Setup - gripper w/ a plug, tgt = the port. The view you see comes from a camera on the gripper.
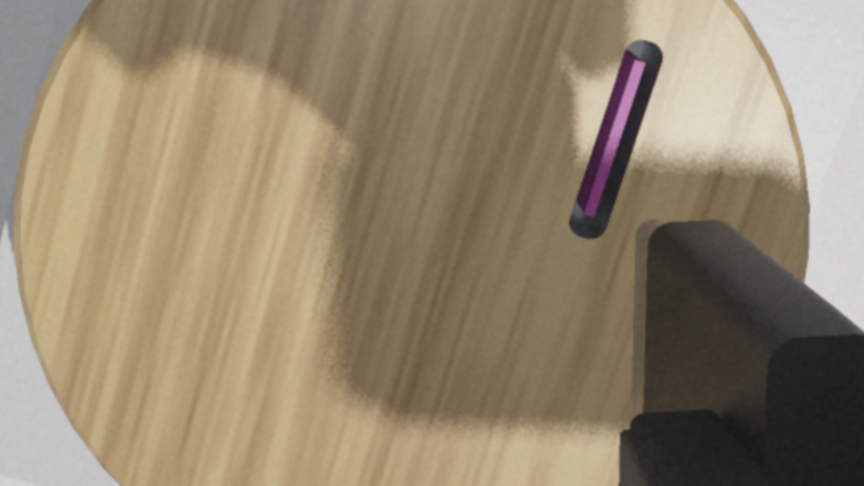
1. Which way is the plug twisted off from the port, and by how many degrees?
Counterclockwise, 17°
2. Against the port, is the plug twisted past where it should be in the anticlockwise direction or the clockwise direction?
anticlockwise
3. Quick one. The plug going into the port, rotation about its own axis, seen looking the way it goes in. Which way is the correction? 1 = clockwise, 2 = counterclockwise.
1
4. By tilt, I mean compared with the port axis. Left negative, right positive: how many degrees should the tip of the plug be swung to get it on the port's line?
5°
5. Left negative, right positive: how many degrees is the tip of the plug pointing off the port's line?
-5°
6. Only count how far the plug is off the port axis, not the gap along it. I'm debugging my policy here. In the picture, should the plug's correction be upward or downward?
Upward
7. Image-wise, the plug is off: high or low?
Low
